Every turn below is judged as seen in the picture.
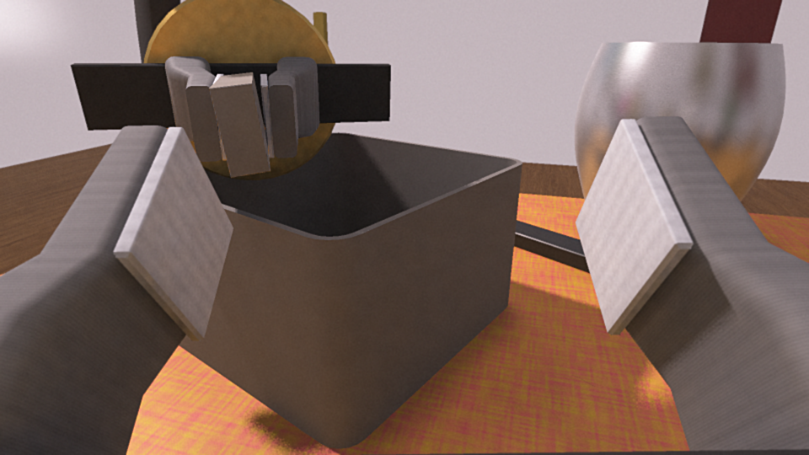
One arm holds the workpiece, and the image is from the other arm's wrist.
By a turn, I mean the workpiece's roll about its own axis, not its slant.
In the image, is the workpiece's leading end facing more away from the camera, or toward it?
toward
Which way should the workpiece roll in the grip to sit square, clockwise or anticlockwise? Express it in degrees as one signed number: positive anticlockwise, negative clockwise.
-6
